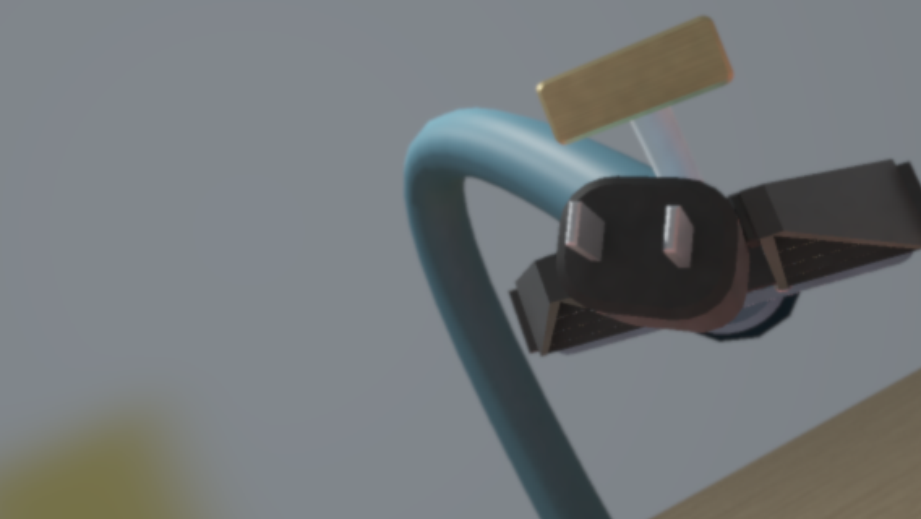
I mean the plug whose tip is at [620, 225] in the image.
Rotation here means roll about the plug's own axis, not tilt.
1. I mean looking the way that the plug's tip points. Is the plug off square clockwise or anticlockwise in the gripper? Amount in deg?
Anticlockwise, 24°
